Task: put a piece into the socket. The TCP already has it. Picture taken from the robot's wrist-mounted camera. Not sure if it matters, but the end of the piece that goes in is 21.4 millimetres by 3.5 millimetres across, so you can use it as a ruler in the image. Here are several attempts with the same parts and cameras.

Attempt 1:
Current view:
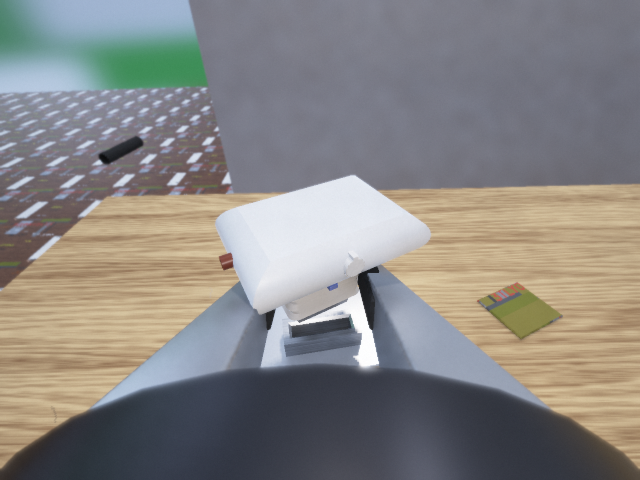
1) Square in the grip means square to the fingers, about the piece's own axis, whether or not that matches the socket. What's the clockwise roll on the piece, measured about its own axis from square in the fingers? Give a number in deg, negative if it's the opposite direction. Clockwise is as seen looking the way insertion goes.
-28.3
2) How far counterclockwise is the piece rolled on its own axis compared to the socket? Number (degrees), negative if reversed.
19.2
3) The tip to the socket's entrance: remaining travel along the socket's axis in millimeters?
7.1 mm

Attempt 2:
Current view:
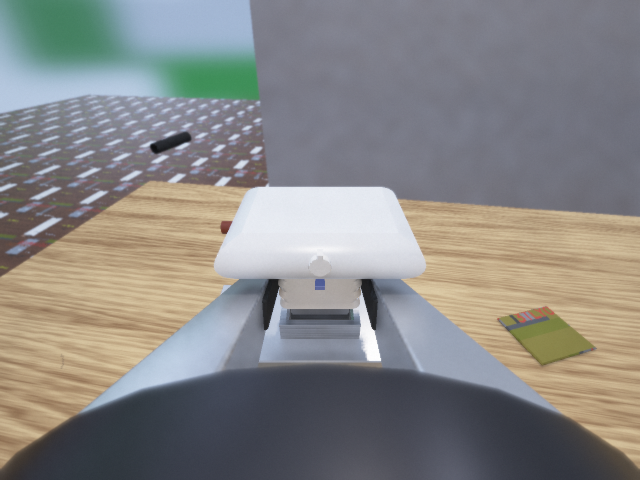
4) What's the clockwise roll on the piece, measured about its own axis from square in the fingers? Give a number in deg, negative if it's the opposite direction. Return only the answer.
0.0
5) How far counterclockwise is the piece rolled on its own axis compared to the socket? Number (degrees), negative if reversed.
0.0
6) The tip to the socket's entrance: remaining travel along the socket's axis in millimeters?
0.9 mm

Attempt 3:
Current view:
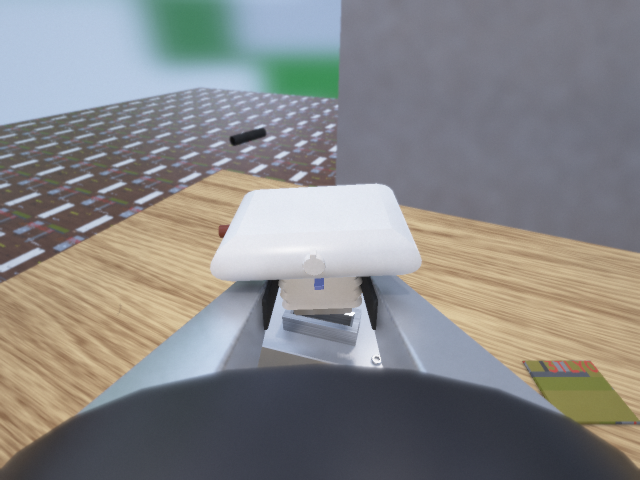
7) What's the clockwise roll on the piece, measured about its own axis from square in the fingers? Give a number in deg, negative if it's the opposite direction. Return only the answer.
0.8
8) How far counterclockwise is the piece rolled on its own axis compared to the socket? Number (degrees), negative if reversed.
14.7
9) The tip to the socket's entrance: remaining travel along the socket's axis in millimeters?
5.6 mm

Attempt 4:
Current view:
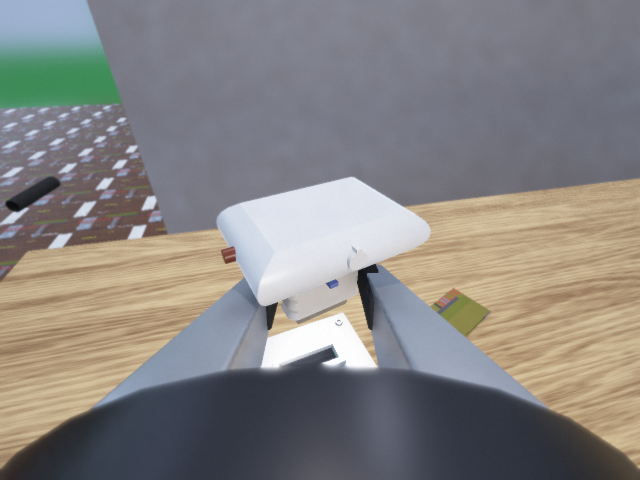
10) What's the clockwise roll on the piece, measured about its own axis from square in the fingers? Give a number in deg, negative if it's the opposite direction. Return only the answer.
-29.6
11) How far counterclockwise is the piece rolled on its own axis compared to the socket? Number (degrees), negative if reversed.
6.5
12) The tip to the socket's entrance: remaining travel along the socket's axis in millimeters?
28.5 mm

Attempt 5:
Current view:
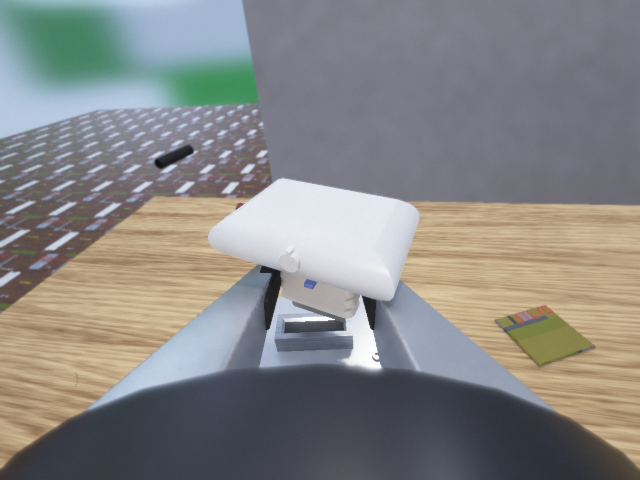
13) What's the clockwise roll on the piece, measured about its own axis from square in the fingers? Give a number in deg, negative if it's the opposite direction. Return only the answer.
23.8
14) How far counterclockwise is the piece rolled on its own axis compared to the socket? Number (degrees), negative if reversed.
-23.8
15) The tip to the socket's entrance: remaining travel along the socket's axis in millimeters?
7.5 mm

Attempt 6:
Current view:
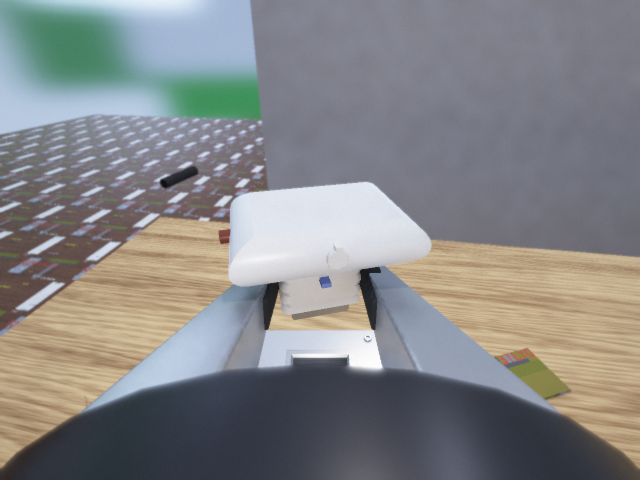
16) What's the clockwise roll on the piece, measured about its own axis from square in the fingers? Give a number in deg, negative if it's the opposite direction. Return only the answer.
-13.6
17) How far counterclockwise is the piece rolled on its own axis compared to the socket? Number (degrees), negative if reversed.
13.6
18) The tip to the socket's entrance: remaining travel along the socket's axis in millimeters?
29.0 mm

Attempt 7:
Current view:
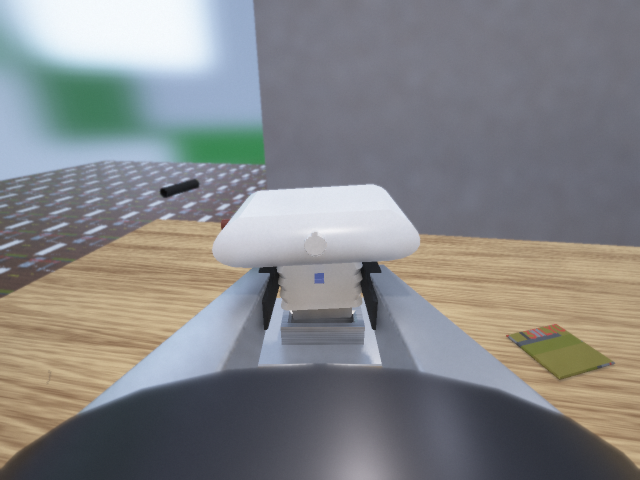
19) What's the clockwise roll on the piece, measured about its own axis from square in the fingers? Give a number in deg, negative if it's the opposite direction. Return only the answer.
0.0
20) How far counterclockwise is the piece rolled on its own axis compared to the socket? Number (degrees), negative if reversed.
0.0
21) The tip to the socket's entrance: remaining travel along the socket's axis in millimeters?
0.7 mm

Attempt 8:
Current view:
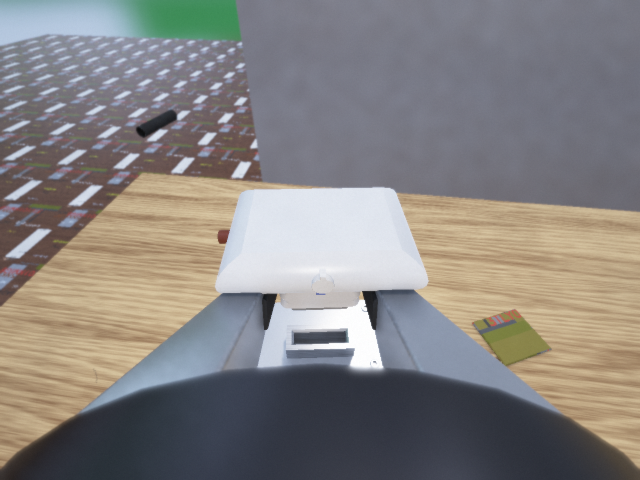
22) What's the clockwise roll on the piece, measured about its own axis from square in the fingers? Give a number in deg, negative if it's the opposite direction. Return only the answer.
-2.0
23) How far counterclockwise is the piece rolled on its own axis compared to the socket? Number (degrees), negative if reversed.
0.0
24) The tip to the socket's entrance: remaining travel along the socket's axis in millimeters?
23.9 mm
